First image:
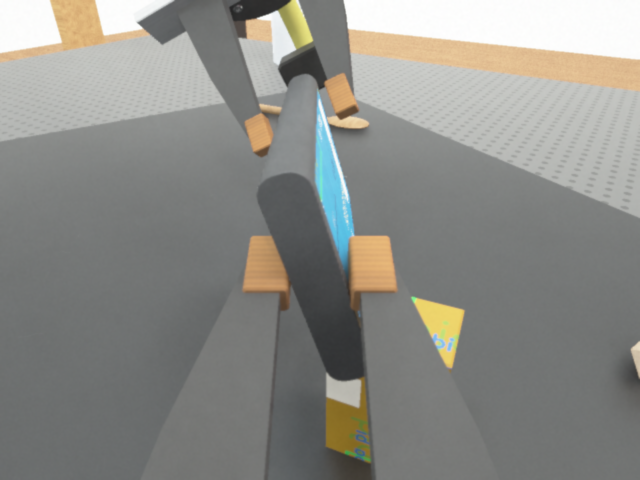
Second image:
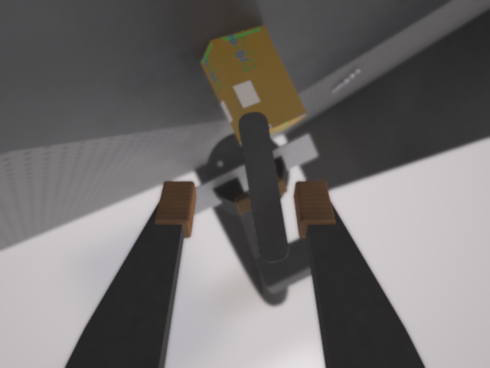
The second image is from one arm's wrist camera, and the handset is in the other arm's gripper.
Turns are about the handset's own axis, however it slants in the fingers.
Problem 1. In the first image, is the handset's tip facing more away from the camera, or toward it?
away

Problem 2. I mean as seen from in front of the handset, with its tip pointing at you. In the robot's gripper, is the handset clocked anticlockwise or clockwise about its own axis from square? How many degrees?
17° clockwise

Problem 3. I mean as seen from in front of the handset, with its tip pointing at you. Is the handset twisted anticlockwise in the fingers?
no
